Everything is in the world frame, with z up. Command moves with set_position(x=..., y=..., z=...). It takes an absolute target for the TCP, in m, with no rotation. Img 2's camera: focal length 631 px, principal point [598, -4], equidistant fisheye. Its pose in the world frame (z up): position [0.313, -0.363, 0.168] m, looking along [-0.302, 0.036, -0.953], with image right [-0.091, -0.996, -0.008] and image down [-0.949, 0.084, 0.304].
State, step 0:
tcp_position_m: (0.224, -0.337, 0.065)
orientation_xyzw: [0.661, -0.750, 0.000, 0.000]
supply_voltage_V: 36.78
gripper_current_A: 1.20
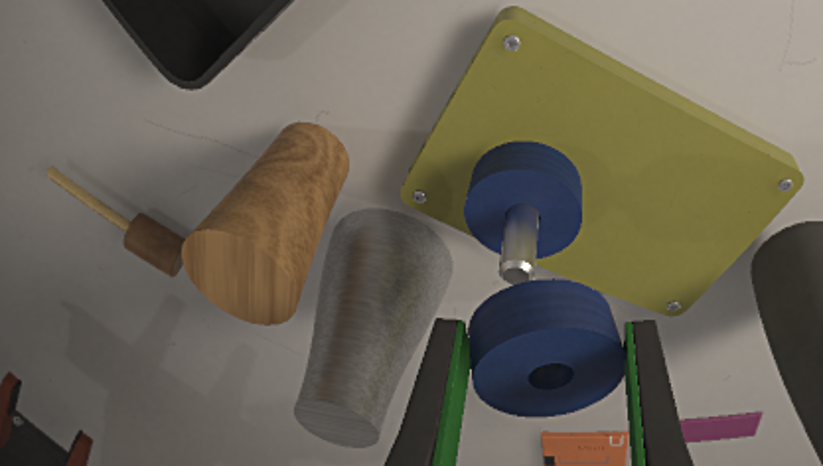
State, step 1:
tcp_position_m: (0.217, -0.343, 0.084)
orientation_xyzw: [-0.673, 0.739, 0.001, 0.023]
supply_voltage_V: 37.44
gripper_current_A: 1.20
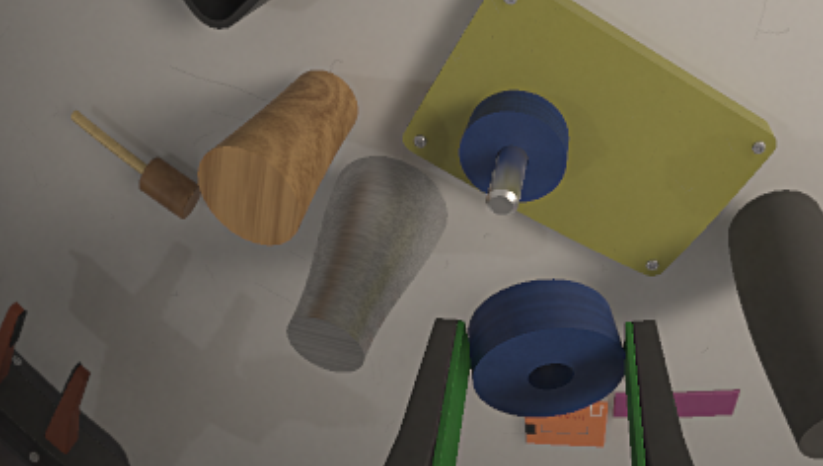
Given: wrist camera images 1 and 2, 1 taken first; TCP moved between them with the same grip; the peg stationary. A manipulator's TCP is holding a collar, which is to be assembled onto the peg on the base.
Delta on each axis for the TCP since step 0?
(-0.007, -0.006, 0.019)
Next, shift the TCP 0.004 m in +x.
set_position(x=0.221, y=-0.343, z=0.084)
